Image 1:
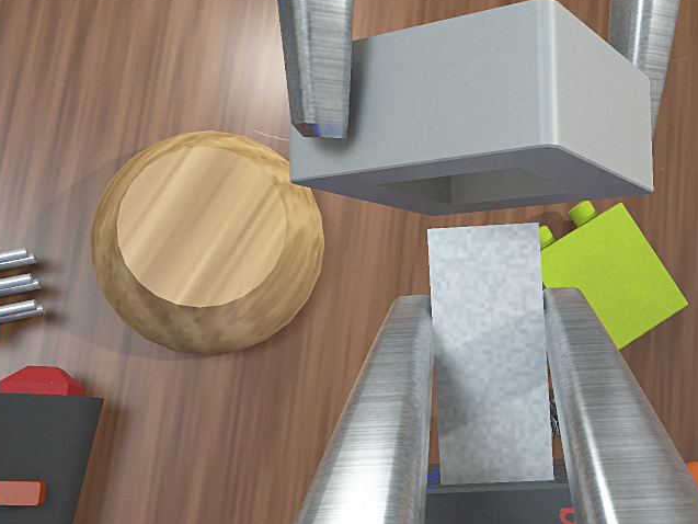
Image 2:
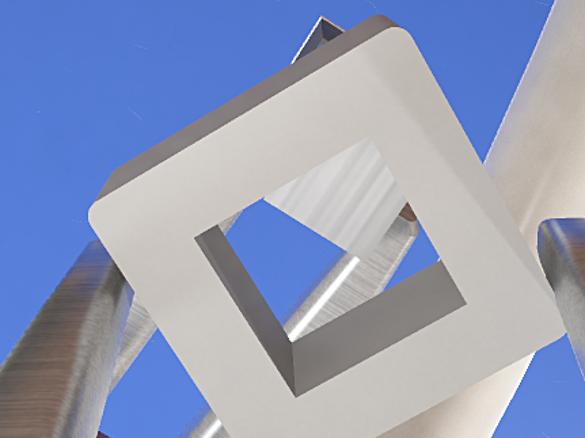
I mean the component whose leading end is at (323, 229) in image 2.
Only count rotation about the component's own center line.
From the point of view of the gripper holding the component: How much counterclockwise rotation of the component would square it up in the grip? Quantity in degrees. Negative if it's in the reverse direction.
-27
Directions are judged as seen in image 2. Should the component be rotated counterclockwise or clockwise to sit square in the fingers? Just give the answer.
Clockwise
